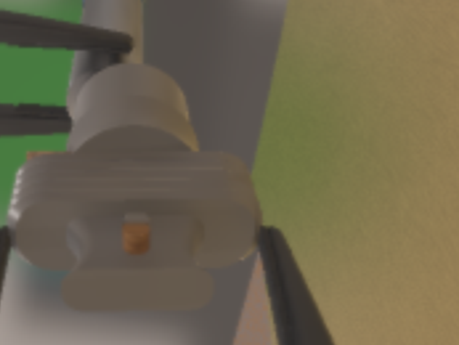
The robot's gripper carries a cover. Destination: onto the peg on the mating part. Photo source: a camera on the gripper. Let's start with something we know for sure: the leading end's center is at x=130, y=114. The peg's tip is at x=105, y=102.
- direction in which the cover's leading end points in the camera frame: [-0.02, -0.57, 0.82]
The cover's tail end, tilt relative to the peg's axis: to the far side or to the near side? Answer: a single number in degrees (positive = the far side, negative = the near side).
-4
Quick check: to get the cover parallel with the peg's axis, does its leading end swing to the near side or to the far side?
near side
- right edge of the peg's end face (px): x=144, y=104
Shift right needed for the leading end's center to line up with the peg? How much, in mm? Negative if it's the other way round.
-6.3
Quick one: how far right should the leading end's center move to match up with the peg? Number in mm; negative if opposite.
-6.3
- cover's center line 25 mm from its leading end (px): x=132, y=167
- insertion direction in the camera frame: [0.00, -0.63, 0.78]
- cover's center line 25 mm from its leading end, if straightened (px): x=130, y=175
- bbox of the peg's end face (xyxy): [66, 68, 144, 135]
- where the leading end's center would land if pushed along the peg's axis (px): x=130, y=101
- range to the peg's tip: 16.6 cm
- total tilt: 5°
